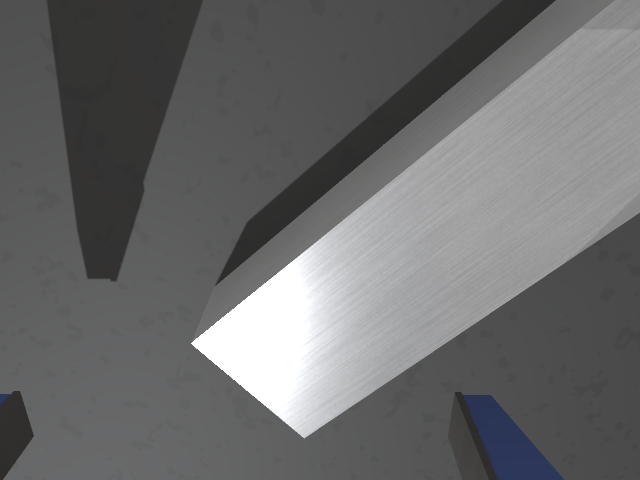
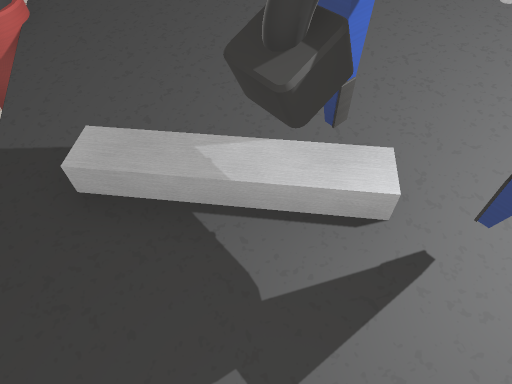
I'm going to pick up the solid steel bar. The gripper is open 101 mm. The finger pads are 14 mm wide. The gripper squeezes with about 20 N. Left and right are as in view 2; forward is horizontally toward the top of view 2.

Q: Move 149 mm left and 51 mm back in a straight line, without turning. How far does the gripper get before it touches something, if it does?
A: All the way
